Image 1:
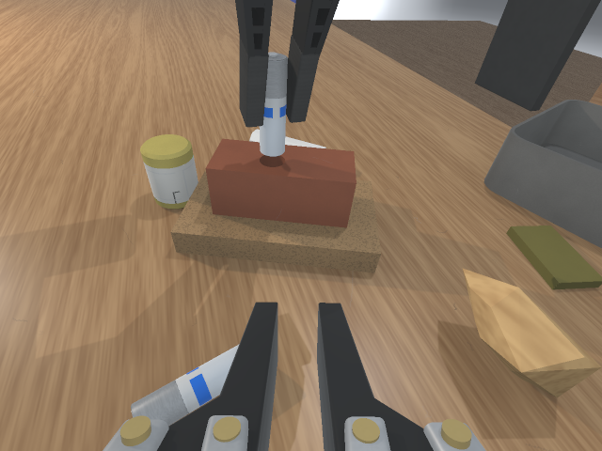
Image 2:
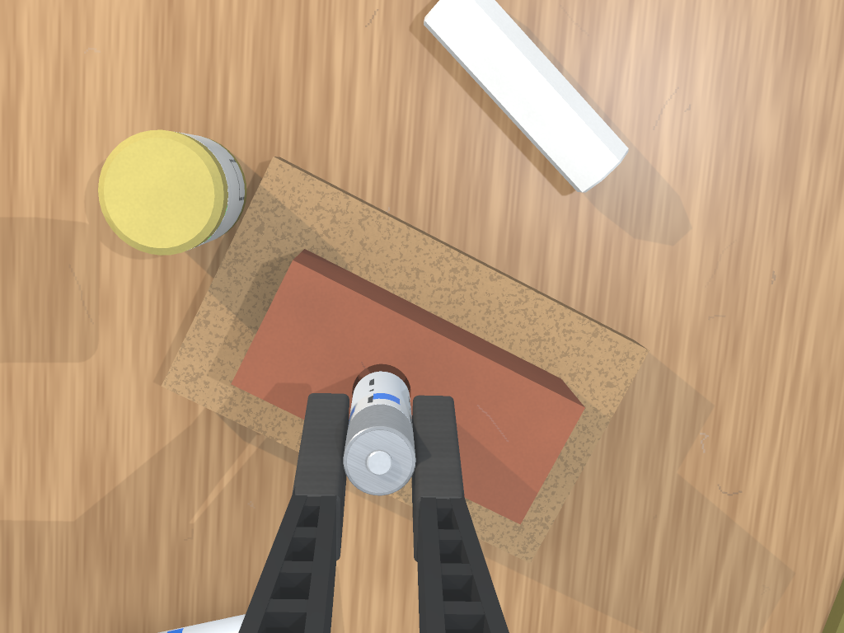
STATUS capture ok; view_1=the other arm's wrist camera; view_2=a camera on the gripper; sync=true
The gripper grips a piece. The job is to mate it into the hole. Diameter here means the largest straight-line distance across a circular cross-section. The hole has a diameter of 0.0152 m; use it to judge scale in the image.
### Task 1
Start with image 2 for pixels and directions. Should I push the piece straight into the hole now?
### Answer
Yes. It's lined up and straight, so push it straight in.
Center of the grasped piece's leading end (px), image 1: (272,150)
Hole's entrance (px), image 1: (272,160)
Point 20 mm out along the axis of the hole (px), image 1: (272,128)
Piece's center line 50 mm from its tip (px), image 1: (272,56)
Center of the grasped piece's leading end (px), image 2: (381,398)
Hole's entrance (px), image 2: (381,392)
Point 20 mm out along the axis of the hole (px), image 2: (381,413)
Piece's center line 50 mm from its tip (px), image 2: (379,461)
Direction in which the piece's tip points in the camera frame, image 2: [-0.04, -0.16, 0.99]
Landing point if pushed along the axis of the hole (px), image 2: (381,392)
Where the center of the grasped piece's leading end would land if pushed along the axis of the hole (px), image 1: (272,160)
